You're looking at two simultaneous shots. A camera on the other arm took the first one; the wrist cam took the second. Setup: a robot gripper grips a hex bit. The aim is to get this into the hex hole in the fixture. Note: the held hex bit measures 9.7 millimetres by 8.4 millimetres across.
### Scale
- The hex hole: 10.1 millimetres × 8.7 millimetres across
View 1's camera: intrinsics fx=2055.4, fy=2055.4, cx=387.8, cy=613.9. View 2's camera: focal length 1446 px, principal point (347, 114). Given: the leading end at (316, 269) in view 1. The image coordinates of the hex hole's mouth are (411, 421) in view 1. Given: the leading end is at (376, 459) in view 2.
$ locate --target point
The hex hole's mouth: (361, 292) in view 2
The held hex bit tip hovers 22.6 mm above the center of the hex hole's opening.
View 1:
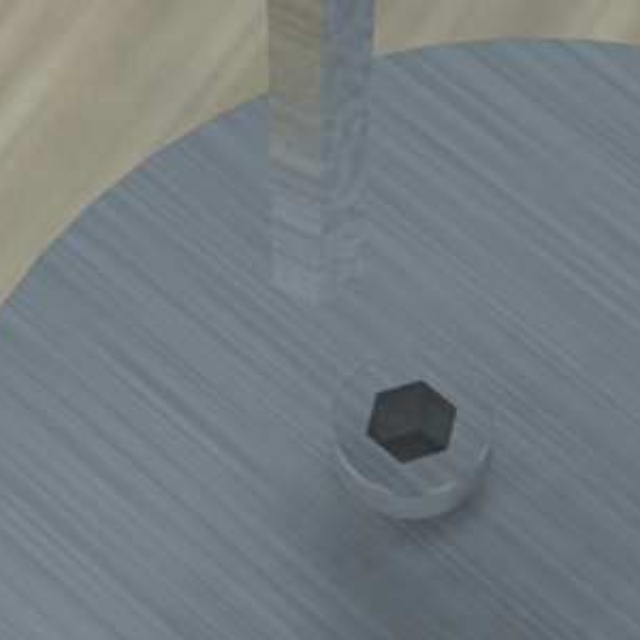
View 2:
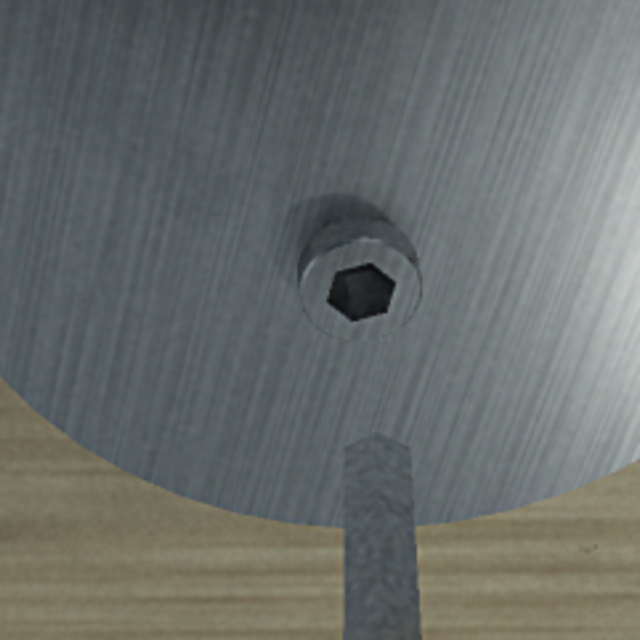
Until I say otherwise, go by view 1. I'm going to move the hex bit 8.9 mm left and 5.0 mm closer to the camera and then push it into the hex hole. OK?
No. That move goes the wrong way. Swing the hex bit's tail end 3° left and 3° closer to the camera, pivoting on its leading end. Twist it 15° clockwise, as seen from its tail end. Shift the hex bit 8.9 mm right and 5.0 mm closer to the camera. Then guide it straight in.
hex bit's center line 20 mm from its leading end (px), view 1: (318, 135)
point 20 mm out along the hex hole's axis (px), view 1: (412, 325)
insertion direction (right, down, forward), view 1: [0.01, 0.37, 0.93]
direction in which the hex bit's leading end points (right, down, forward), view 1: [-0.04, 0.43, 0.90]
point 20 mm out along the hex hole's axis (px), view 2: (374, 382)
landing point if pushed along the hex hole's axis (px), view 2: (361, 353)
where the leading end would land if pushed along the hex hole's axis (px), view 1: (325, 382)
